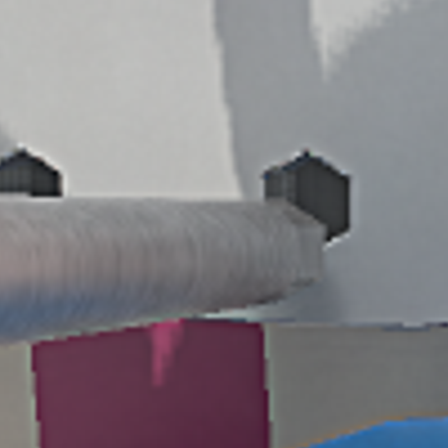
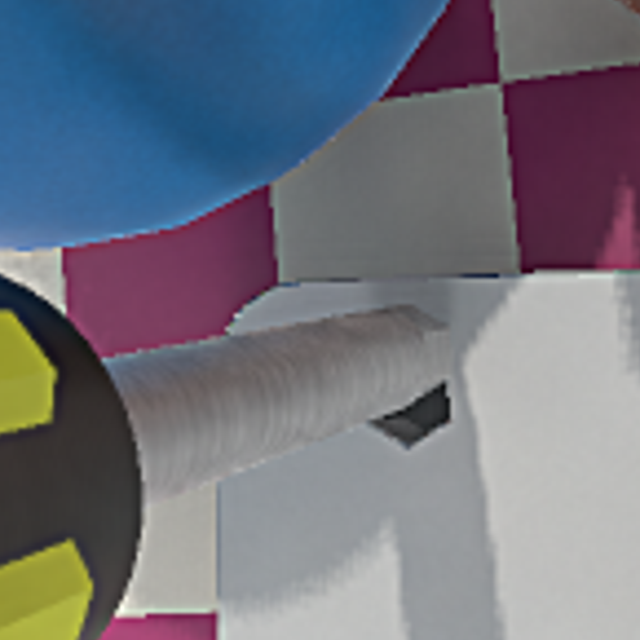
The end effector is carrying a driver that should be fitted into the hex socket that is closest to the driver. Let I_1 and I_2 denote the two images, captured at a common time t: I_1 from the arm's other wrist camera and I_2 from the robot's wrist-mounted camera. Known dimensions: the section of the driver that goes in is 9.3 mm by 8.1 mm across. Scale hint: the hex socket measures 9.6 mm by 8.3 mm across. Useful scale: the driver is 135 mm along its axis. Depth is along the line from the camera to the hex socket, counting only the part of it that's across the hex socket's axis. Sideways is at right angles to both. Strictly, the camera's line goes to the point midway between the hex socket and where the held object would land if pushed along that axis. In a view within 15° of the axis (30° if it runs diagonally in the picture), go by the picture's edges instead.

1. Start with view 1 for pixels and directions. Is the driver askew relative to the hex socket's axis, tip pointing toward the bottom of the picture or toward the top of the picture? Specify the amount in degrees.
down, 5°

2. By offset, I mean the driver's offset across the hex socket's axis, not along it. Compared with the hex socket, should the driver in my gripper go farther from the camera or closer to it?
It should go closer to the camera.

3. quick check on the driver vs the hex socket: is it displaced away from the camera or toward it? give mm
away from the camera, 2.7 mm
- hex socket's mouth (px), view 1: (305, 203)
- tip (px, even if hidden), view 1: (285, 250)
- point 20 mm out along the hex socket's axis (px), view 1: (239, 225)
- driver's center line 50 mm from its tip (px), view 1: (44, 268)
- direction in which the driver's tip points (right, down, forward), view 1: [0.43, 0.06, 0.90]
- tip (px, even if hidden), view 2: (411, 352)
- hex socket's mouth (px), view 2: (406, 395)
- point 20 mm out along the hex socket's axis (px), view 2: (332, 398)
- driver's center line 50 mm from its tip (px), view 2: (200, 411)
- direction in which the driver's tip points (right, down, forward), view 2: [0.36, -0.12, 0.93]
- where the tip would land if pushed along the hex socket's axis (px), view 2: (419, 352)
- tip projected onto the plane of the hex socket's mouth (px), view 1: (291, 247)

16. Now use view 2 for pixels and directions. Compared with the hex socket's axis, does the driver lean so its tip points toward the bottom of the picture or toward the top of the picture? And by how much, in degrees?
up, 5°

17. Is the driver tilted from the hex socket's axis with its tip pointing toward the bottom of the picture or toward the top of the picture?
up

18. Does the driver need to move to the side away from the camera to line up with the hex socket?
Yes

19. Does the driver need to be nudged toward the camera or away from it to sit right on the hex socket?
Away from it
